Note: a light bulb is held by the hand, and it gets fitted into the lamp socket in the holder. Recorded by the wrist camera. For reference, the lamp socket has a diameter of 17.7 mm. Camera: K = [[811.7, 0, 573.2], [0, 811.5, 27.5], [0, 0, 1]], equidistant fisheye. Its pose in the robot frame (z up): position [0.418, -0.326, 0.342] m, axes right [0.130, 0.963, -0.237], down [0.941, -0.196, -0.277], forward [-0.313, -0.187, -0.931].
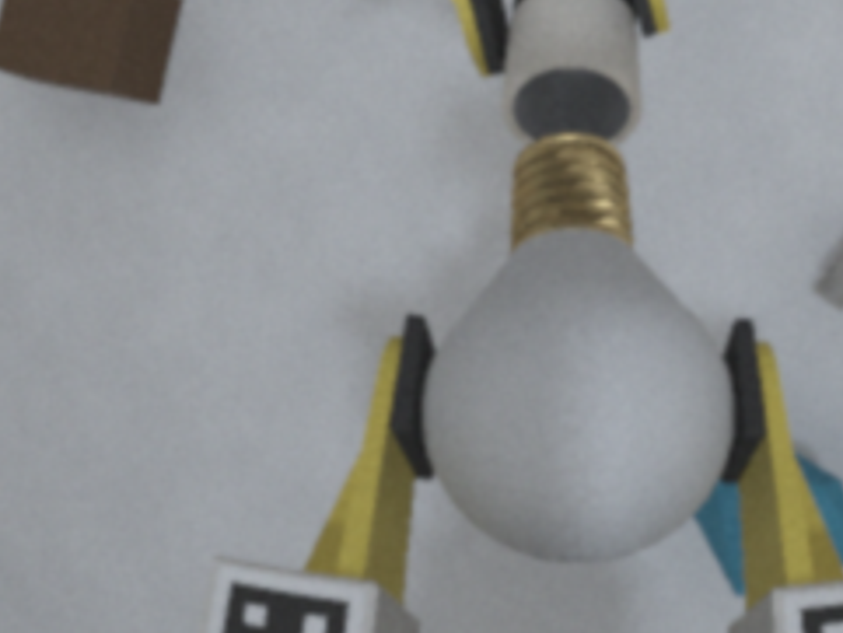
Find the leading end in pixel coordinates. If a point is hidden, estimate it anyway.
[569, 168]

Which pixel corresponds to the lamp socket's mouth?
[571, 110]

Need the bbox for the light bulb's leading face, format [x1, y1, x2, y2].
[516, 133, 621, 200]

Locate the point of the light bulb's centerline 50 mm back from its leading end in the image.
[581, 506]

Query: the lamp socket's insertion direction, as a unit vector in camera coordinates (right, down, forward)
[0.02, -0.64, 0.77]

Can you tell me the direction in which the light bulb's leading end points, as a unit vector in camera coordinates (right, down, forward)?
[-0.03, -0.65, 0.76]

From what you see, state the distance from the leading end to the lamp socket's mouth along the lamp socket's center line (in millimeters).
8.1 mm

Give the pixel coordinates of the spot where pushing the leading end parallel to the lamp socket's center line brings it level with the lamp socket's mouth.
[570, 127]

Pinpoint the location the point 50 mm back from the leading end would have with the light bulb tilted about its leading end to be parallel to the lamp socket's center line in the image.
[559, 505]

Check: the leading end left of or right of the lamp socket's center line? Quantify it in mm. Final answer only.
Left, 0.1 mm

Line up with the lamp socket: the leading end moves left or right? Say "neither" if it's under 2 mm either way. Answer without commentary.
neither

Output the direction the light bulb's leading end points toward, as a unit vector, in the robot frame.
[-0.85, -0.05, -0.52]

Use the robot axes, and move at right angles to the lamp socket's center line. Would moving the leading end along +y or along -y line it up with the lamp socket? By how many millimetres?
+y, 1.2 mm

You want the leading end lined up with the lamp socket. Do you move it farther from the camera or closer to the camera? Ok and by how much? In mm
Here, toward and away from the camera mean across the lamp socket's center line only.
Closer, 3.8 mm

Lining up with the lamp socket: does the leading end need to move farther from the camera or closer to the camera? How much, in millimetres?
Closer, 3.8 mm

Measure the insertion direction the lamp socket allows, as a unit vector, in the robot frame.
[-0.84, 0.00, -0.54]

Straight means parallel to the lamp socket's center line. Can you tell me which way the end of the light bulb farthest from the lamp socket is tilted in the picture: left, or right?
Right

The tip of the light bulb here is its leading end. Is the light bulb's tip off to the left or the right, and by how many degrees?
The left, 3°

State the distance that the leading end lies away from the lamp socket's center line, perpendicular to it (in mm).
3.8 mm
